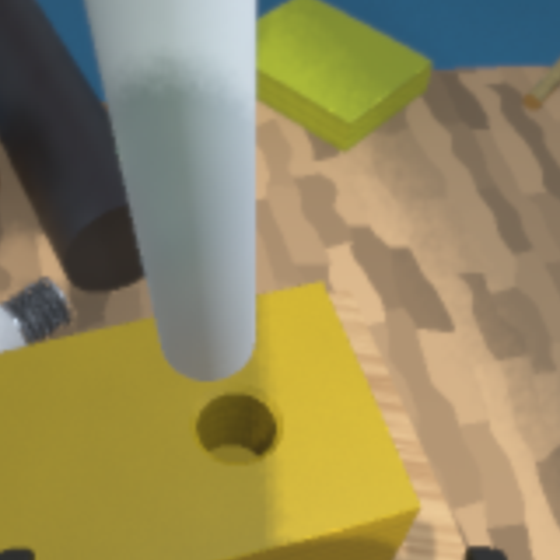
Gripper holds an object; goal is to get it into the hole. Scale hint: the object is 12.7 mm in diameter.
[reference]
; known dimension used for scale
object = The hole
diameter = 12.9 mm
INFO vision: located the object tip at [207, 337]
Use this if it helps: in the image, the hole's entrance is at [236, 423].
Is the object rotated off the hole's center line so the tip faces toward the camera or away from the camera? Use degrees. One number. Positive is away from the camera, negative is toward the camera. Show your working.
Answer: If it were straight, the object would be seen about 36° from end-on
It's seen about 24° from end-on
Its tail end leans 36 - 24 = 12° toward the camera, so its tip points away from the camera
So: 12

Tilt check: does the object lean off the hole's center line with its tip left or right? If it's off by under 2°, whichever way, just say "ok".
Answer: Right

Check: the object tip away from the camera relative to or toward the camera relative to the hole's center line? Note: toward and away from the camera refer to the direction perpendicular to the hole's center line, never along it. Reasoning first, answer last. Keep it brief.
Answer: Tip at [207, 337], hole at [236, 423]
Gap along the axis ≈ 27.1 mm
Pushed straight in, it lands at [204, 437]
Its miss has a component of 15.6 px toward the camera
Scale that way ≈ 5.44 px/mm
Offset = 15.6 / 5.44 = 2.9 mm
So: Toward

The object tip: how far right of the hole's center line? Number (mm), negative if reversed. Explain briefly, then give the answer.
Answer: Tip at [207, 337], hole at [236, 423]
Gap along the axis ≈ 27.1 mm
Pushed straight in, it lands at [204, 437]
Its miss has a component of 31.7 px left
Scale that way ≈ 6.28 px/mm
Offset = 31.7 / 6.28 = 5.0 mm
So: -5.0
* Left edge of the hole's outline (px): [196, 420]
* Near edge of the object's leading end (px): [204, 381]
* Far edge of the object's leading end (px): [210, 295]
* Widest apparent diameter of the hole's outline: 80 px
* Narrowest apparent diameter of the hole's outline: 69 px
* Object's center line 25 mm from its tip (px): [197, 243]
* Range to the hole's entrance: 14.8 cm
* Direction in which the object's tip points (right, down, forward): [0.04, 0.33, 0.94]
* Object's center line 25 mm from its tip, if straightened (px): [212, 208]
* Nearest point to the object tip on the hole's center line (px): [246, 322]
